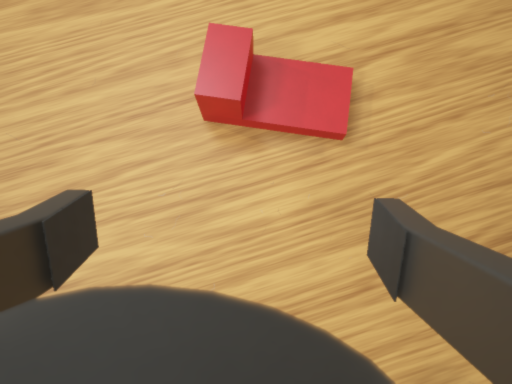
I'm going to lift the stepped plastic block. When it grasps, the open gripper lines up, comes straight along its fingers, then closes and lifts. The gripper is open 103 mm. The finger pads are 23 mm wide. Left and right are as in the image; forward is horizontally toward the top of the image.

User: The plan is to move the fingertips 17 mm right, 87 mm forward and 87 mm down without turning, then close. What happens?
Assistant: It's held firmly, and lifts cleanly.

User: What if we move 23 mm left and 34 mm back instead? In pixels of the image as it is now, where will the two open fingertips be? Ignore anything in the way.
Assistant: (20, 314) and (310, 323)
